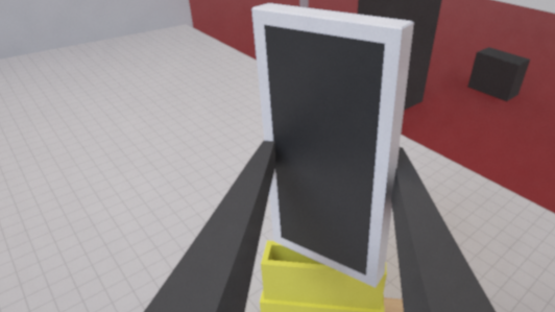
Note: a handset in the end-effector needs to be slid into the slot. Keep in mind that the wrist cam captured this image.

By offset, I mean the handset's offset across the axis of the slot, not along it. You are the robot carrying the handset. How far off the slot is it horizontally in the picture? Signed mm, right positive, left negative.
+1 mm
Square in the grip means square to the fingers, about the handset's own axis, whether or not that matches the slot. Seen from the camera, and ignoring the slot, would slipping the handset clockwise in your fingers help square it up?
No
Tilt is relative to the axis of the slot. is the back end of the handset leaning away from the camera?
yes
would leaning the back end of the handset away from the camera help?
no
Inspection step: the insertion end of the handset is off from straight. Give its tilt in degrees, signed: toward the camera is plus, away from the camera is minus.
3°
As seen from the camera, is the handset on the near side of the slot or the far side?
near
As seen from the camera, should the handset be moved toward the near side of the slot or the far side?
far
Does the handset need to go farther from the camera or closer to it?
Farther from the camera, by 8 mm.
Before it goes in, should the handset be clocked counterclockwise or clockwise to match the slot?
counterclockwise
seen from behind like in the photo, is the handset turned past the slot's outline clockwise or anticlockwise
clockwise
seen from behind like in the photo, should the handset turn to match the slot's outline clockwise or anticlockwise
anticlockwise
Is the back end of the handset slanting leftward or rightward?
It slants leftward.
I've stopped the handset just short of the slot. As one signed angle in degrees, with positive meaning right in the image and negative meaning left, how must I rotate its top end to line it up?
2°
